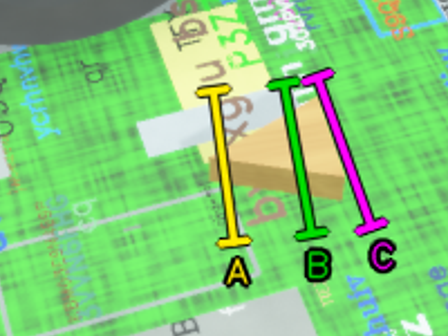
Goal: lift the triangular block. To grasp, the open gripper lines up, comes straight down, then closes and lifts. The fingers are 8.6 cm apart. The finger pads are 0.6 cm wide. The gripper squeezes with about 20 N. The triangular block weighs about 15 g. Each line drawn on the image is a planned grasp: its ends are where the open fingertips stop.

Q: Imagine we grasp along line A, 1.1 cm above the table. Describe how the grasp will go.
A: It's held firmly, and lifts cleanly.
